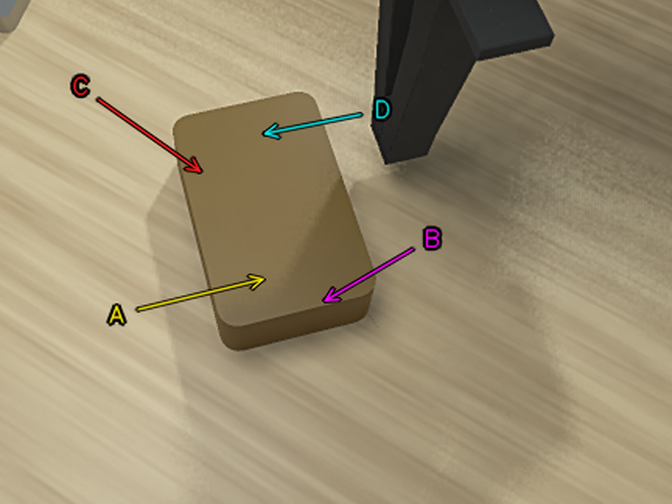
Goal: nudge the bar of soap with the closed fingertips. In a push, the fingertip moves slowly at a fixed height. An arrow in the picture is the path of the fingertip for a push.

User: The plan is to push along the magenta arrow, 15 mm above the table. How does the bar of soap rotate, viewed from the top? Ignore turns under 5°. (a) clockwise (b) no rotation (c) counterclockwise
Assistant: a
